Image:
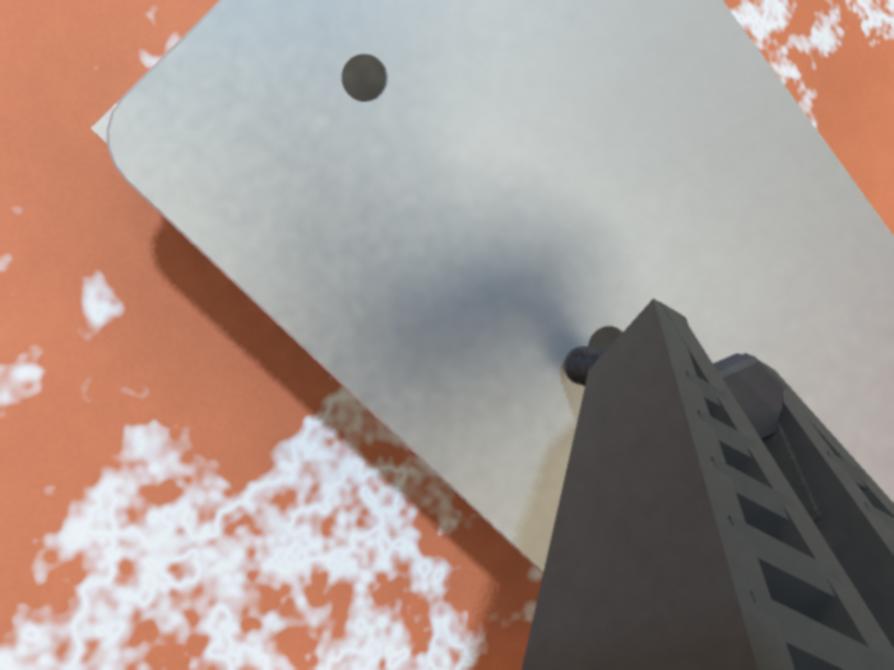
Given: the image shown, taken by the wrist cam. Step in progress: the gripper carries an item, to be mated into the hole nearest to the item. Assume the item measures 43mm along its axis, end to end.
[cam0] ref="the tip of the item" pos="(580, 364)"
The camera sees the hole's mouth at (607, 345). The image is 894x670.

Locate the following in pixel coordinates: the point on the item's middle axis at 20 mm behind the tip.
(645, 380)
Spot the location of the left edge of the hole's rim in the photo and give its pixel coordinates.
(587, 346)
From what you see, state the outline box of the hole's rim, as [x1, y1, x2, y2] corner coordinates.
[587, 326, 626, 365]
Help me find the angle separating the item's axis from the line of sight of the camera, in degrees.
26
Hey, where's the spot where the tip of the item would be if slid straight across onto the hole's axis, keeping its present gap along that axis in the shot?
(612, 349)
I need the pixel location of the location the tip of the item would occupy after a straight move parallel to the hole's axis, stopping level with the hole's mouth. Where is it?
(576, 361)
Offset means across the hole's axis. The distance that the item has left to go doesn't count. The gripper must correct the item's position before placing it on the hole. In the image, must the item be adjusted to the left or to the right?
To the right
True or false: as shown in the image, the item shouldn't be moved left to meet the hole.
True
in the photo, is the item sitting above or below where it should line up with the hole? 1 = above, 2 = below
2
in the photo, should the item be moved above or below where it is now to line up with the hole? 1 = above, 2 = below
1
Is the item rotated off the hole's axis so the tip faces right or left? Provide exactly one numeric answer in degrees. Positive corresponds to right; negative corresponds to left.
-6
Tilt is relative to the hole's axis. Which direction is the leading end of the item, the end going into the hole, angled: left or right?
left
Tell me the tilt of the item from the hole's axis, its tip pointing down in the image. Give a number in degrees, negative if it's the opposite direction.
10
